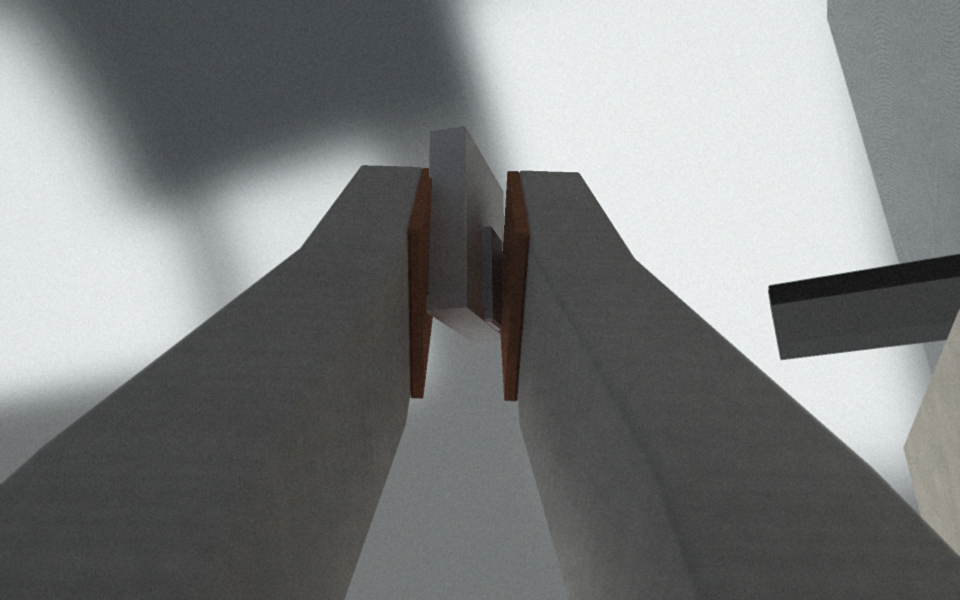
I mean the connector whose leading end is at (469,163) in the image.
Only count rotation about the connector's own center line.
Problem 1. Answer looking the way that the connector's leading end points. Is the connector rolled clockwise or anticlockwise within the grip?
Anticlockwise
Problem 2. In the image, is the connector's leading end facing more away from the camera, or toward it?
Away
